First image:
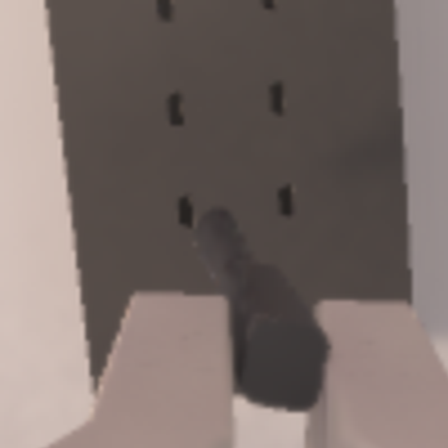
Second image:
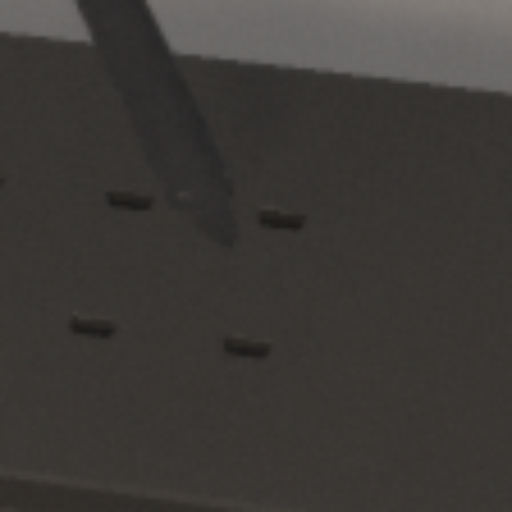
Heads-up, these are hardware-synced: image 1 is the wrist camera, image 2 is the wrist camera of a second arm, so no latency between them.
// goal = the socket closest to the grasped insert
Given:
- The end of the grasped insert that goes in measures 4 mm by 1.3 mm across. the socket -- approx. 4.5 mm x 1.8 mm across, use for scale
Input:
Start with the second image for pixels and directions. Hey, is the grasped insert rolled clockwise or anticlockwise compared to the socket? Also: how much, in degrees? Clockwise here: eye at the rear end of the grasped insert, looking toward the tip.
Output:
Unclear from this view: probably between 34° clockwise and 5° clockwise. I'd look again from closer, or from another side.

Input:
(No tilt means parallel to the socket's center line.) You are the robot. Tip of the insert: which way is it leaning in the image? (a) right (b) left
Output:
a

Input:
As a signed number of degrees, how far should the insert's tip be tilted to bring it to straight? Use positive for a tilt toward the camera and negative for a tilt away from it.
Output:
-6°

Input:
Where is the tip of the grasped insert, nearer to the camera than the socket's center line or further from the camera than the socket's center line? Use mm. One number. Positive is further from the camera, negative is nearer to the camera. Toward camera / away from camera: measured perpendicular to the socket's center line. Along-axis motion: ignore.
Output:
3.3

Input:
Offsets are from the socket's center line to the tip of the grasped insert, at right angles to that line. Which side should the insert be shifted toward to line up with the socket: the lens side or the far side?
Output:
the lens side
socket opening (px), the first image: (185, 211)
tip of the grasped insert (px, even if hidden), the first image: (211, 226)
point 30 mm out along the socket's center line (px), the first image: (195, 289)
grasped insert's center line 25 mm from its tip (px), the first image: (228, 257)
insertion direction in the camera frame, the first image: [0.01, -0.26, 0.97]
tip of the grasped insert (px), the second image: (224, 244)
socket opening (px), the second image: (247, 346)
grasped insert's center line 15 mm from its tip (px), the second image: (170, 128)
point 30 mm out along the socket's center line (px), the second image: (195, 135)
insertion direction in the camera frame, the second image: [0.08, 0.37, 0.93]
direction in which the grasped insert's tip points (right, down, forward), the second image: [0.24, 0.42, 0.87]
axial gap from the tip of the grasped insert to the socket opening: 10.8 mm
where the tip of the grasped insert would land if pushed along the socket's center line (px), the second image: (242, 316)
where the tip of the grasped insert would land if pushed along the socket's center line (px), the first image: (207, 201)

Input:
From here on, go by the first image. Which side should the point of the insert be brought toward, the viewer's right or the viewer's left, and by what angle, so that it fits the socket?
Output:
The viewer's right, 3°

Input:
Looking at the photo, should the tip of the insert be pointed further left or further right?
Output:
It should be pointed further right.

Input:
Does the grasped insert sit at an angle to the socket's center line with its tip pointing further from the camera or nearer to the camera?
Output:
further

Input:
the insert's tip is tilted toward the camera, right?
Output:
no
